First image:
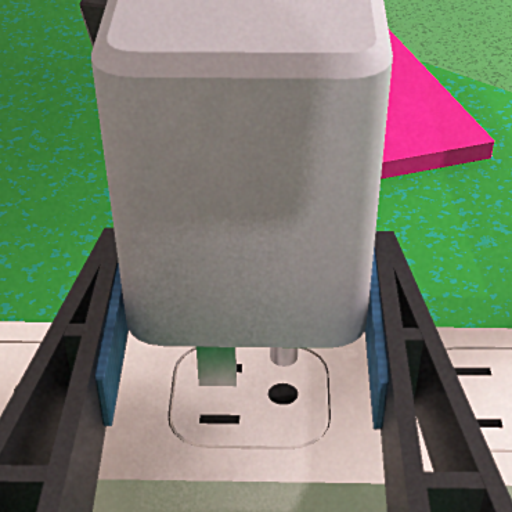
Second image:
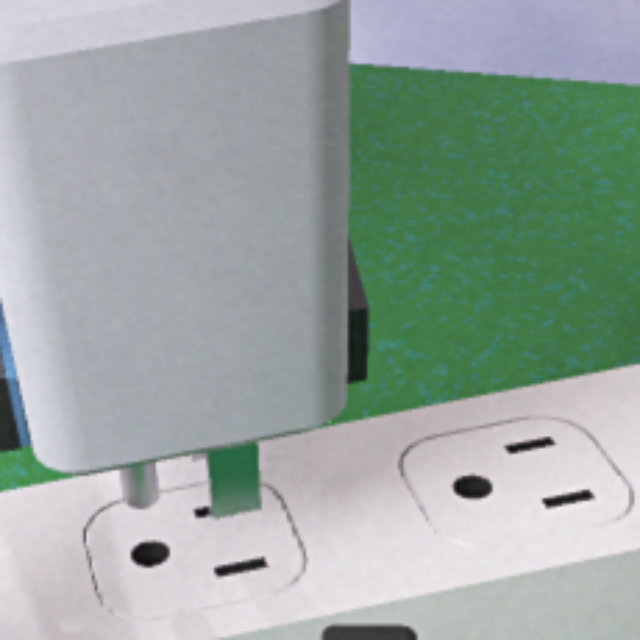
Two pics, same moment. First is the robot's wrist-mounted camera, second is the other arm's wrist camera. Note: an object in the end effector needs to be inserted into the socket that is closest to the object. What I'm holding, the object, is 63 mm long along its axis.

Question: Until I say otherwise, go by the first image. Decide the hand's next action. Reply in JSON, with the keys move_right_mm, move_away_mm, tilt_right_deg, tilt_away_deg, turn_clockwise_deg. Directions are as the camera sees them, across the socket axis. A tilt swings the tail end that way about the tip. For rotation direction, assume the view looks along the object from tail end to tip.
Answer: {"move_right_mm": 0.0, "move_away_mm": 0.3, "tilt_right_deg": 0, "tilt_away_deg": 0, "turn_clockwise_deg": 0}
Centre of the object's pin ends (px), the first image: (249, 358)
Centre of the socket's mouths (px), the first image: (250, 393)
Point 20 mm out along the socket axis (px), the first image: (249, 308)
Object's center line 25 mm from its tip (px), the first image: (247, 241)
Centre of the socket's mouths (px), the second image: (192, 544)
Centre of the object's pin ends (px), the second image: (186, 491)
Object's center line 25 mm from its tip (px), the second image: (167, 319)
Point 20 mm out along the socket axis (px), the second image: (179, 422)
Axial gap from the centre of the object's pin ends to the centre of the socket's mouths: 0.009 m
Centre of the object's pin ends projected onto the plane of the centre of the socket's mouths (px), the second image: (192, 543)
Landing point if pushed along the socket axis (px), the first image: (250, 394)
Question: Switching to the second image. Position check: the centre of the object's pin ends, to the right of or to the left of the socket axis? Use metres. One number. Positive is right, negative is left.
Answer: 0.000
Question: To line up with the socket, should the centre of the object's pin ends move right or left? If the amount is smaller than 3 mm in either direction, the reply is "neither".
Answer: neither
